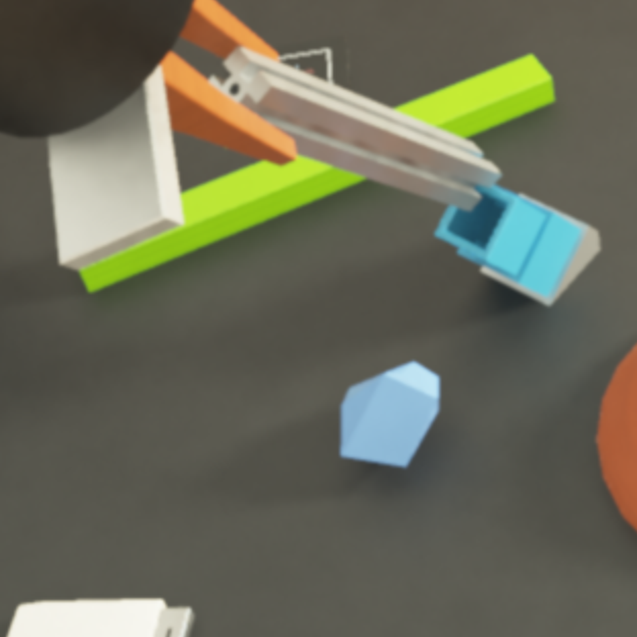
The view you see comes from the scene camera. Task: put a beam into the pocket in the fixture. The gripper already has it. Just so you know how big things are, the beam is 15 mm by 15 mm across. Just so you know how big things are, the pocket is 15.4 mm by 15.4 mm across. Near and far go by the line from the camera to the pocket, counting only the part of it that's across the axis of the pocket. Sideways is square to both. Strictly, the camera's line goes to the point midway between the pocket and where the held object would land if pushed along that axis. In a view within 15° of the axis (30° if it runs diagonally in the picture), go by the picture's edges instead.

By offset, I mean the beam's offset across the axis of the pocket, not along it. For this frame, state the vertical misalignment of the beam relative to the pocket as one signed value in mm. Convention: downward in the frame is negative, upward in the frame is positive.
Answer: +9.8 mm

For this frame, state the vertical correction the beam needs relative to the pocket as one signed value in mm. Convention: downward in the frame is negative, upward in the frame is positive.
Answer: -9.8 mm

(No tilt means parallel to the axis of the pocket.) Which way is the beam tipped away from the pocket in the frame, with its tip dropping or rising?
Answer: rising

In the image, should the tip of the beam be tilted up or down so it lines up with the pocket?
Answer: down

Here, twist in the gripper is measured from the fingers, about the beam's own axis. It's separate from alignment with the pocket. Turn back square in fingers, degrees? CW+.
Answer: +25°

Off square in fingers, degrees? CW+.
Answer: -25°

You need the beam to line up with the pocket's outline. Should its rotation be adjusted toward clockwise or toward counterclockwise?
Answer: It should be adjusted toward counterclockwise.

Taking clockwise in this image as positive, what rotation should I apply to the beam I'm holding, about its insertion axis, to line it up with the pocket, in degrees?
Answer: -20°

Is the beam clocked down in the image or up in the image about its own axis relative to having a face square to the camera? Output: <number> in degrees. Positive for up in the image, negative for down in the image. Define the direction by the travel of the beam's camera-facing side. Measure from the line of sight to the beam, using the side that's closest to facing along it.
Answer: -24

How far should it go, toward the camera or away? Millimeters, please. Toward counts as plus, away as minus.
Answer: +6.6 mm

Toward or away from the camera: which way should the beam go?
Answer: Toward the camera
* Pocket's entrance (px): (475, 216)
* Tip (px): (471, 176)
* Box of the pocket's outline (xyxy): [444, 184, 507, 249]
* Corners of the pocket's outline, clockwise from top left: (467, 184), (507, 203), (483, 249), (444, 230)
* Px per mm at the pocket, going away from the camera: 2.8
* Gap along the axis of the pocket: 3.0 mm
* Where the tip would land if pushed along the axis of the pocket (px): (475, 179)
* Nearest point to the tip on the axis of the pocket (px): (471, 214)
